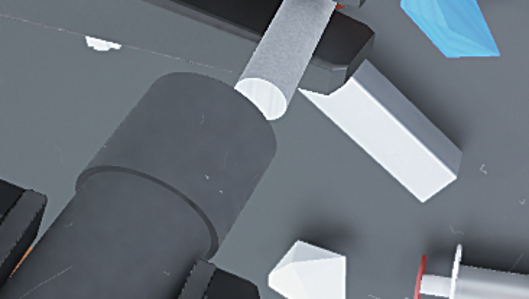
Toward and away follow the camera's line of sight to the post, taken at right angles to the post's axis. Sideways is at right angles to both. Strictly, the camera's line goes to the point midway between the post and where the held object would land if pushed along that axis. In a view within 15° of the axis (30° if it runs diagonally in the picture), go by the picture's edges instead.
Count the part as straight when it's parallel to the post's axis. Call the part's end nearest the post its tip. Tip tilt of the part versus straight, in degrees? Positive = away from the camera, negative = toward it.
-7°
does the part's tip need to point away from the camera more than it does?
yes
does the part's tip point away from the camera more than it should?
no
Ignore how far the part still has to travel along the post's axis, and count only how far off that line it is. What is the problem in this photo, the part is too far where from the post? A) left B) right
A
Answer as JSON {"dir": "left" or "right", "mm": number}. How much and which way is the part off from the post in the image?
{"dir": "left", "mm": 3.5}
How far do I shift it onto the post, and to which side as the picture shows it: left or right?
3.5 mm to the right
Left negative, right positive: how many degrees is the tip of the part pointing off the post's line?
4°
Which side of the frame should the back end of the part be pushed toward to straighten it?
Right
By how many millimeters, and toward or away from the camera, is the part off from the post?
2.6 mm toward the camera.
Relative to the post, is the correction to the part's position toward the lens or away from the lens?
Away from the lens
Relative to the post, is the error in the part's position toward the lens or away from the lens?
Toward the lens
